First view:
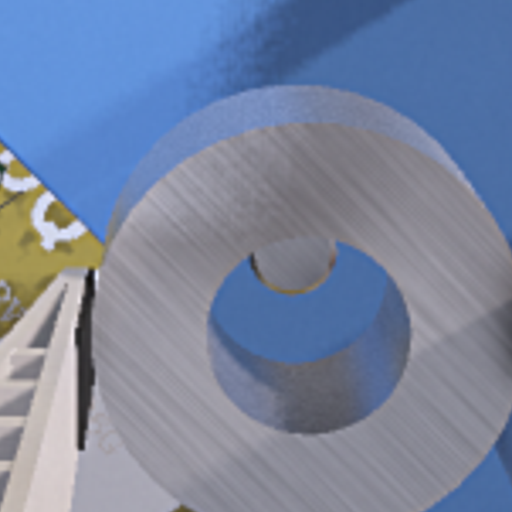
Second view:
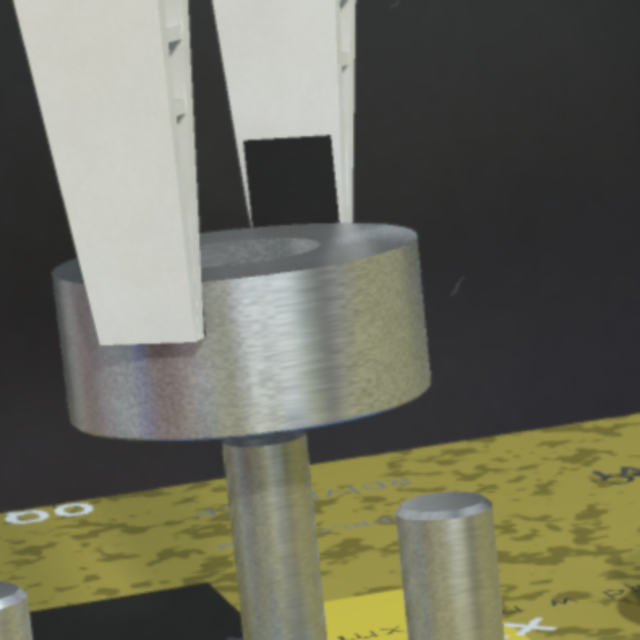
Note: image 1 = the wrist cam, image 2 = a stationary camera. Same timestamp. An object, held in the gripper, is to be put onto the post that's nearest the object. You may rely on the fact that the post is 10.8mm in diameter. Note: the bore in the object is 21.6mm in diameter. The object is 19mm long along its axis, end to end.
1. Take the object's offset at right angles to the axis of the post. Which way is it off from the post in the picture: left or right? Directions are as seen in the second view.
Left
